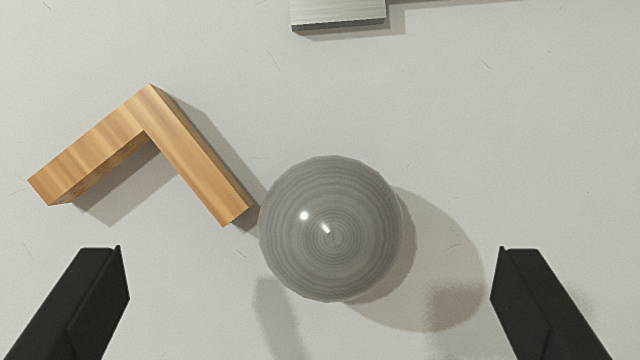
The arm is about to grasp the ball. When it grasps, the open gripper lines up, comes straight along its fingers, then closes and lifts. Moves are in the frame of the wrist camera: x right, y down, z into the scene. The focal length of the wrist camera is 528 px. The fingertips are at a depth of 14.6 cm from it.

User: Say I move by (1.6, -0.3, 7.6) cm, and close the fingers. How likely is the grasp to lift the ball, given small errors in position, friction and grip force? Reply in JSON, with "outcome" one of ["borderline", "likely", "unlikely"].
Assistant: {"outcome": "likely"}
